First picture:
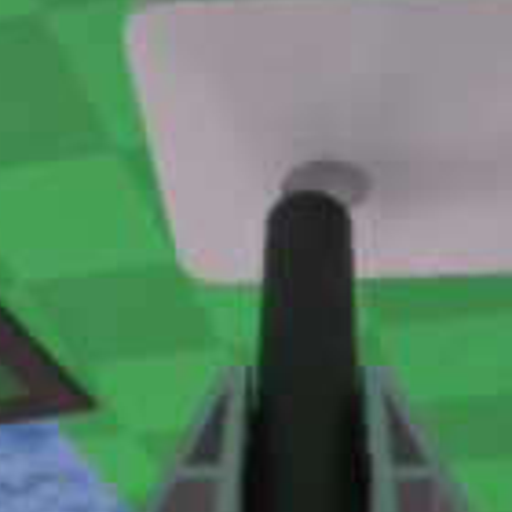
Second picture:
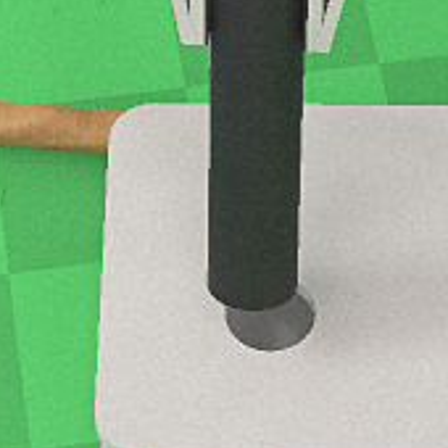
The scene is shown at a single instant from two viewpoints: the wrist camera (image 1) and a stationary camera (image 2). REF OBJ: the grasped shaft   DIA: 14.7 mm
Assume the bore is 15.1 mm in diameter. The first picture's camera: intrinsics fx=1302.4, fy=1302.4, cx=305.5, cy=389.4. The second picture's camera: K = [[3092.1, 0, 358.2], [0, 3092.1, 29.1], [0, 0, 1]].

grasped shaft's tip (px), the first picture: (308,228)
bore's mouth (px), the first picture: (326,188)
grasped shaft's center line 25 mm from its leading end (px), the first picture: (307,315)
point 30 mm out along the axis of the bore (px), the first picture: (327,337)
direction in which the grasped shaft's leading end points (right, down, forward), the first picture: [0.01, -0.62, 0.78]
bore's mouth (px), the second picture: (270,312)
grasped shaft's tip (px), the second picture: (252,284)
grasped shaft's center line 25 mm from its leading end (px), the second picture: (255,155)
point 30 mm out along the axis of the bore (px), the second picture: (270,207)
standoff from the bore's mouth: 8.4 mm
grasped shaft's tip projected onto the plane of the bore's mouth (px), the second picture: (252,313)
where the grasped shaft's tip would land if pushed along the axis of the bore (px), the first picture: (308,189)

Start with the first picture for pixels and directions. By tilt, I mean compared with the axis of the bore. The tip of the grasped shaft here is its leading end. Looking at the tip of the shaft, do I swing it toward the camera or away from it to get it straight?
Toward

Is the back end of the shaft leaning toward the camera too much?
Yes

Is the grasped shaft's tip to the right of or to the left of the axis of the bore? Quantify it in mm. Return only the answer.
3.0 mm left

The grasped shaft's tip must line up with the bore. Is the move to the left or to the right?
right
